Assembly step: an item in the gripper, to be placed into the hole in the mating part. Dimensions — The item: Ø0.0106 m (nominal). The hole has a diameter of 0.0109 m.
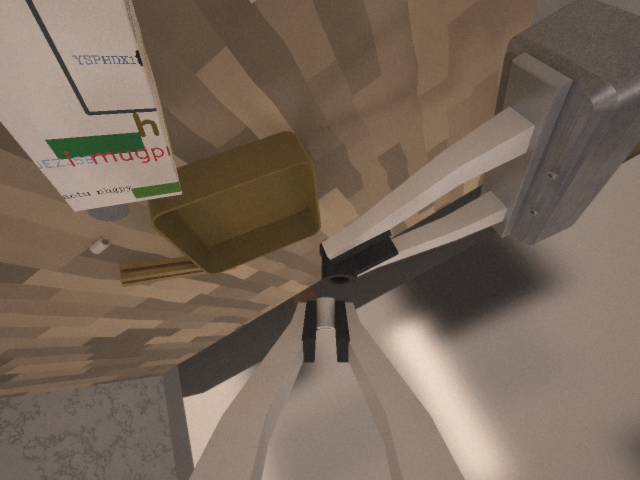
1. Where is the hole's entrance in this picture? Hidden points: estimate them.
[339, 280]

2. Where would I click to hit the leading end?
[325, 299]

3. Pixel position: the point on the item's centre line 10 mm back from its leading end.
[325, 317]

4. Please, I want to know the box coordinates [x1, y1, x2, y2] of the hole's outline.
[330, 277, 348, 283]

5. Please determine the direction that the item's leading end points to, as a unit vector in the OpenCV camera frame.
[0.01, -0.90, 0.44]

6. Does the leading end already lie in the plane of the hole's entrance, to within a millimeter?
no

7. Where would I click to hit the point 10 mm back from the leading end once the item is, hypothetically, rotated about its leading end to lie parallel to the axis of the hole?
[325, 317]

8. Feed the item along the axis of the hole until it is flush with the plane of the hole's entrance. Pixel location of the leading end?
[325, 280]

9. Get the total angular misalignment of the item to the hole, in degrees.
1
